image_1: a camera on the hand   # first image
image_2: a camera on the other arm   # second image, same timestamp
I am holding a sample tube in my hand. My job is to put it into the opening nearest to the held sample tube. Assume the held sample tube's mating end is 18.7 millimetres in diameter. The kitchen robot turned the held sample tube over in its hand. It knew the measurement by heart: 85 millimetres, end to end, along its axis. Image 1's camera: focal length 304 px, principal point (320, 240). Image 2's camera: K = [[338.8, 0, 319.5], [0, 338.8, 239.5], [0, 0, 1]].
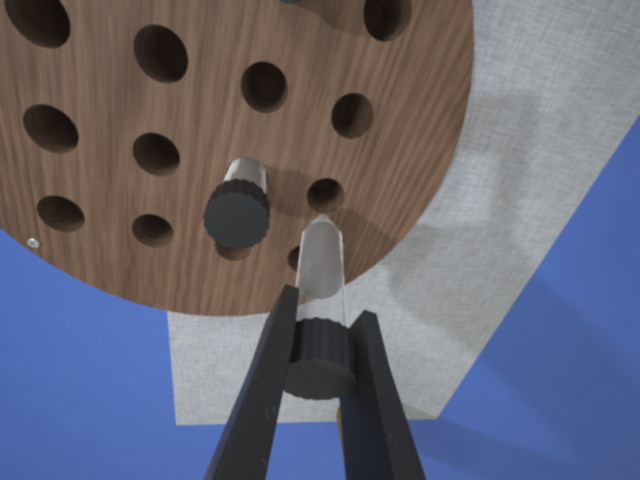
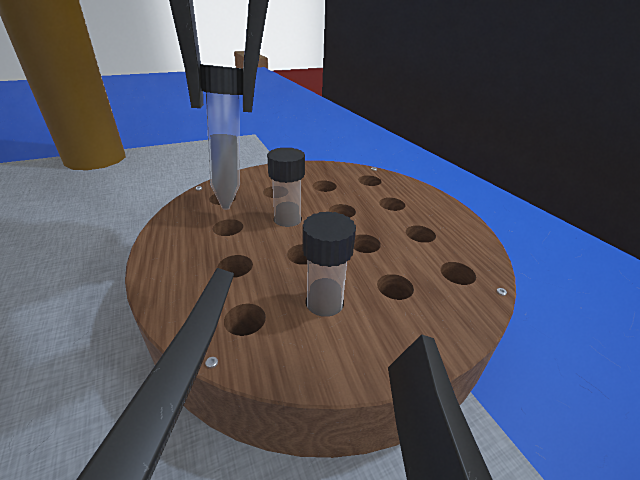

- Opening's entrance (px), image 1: (325, 196)
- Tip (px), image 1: (322, 218)
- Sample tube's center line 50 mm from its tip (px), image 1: (319, 290)
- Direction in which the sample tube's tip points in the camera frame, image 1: [0.03, -0.61, 0.79]
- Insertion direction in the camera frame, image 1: [-0.12, -0.52, 0.85]
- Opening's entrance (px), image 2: (228, 227)
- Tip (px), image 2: (225, 208)
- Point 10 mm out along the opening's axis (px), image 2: (226, 214)
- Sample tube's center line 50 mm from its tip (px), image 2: (223, 131)
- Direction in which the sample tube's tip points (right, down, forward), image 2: [-0.10, 0.89, 0.44]
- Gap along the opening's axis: 10 mm
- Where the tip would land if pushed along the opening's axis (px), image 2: (227, 220)
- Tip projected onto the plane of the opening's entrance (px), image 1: (320, 209)
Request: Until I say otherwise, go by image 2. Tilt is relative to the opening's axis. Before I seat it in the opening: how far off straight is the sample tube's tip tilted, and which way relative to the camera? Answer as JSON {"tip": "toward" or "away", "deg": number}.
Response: {"tip": "toward", "deg": 9}
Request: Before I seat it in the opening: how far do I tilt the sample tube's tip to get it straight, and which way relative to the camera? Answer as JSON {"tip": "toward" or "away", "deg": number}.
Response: {"tip": "away", "deg": 9}
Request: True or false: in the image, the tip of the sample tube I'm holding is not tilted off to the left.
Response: False
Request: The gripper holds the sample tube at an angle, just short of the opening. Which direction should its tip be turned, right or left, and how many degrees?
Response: Right, 6 degrees
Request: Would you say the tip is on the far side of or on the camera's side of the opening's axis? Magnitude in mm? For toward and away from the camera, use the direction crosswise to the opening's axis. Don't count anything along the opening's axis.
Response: Far side, 8 mm
